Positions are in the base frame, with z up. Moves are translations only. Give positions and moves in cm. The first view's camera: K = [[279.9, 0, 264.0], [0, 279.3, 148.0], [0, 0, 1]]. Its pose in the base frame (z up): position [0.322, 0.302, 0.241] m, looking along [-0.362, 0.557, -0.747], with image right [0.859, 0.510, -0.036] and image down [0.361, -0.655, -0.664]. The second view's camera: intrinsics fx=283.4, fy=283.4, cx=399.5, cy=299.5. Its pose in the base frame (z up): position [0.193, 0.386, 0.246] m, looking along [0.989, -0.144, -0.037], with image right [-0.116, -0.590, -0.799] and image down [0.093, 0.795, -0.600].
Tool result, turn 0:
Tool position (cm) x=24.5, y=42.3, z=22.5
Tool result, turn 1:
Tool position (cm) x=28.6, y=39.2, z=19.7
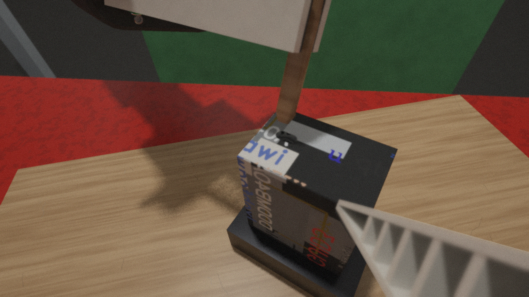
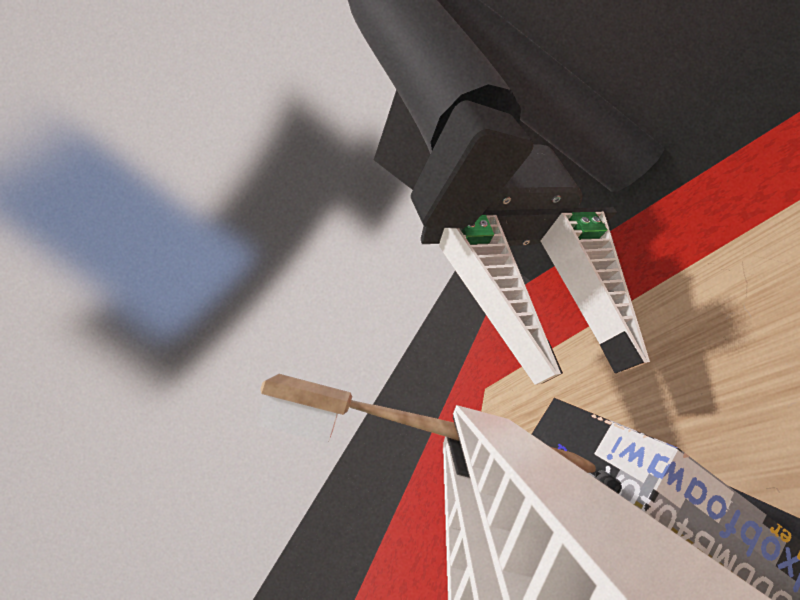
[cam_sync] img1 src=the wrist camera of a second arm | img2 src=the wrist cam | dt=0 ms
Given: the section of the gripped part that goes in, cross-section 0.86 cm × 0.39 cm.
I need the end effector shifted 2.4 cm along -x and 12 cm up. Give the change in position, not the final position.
x=-2.4, y=0.0, z=12.0
